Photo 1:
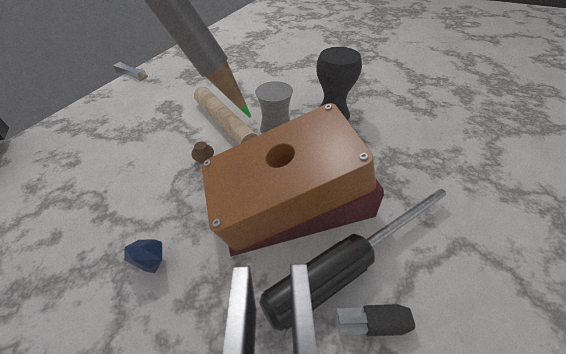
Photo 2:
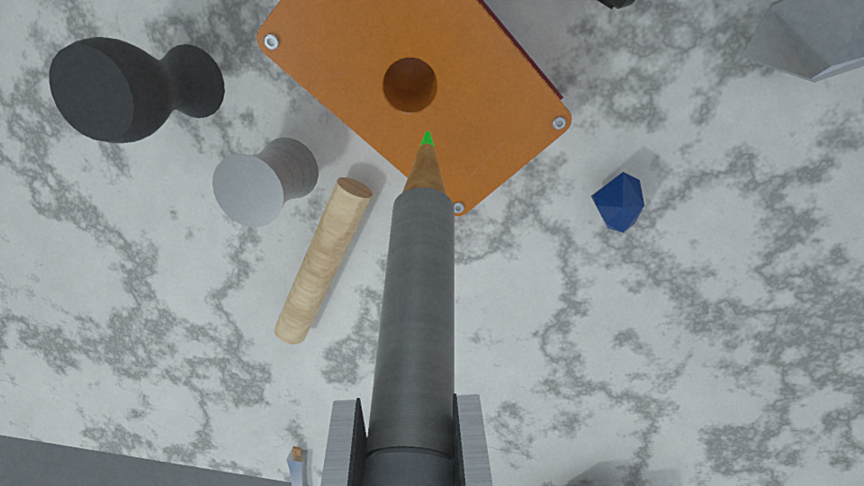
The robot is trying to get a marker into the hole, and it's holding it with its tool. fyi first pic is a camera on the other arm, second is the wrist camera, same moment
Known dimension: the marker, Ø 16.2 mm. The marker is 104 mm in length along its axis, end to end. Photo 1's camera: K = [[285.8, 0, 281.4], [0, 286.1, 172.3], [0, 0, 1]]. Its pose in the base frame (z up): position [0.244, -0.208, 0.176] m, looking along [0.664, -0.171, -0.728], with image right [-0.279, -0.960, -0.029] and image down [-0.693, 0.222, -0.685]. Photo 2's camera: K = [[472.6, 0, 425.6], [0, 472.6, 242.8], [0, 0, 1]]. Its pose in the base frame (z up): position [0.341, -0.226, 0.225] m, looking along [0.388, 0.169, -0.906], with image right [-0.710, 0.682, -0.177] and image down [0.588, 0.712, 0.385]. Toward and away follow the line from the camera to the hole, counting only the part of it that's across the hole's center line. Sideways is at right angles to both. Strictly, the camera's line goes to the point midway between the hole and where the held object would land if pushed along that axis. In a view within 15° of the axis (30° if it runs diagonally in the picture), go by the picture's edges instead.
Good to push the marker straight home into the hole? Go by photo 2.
Not yet. Swing the marker's back end 4 degrees right and 16 degrees to the near side, pivoting on its leading end. Move the marker 5.1 mm left and 2.5 mm to the near side. Then guide it straight in.
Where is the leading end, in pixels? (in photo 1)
(250, 116)
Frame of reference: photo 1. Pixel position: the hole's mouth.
(279, 155)
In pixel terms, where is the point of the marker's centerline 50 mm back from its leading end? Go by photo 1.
(190, 33)
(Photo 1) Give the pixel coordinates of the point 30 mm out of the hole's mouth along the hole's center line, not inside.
(263, 122)
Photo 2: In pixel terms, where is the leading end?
(427, 133)
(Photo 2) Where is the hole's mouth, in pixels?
(410, 86)
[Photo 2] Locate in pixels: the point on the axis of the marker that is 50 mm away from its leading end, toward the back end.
(420, 264)
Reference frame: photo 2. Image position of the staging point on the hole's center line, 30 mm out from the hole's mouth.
(410, 115)
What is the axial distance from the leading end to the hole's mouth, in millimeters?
39.3 mm
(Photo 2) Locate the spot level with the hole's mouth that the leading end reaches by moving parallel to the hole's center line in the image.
(424, 92)
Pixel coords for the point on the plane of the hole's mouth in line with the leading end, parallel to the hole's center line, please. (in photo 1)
(273, 160)
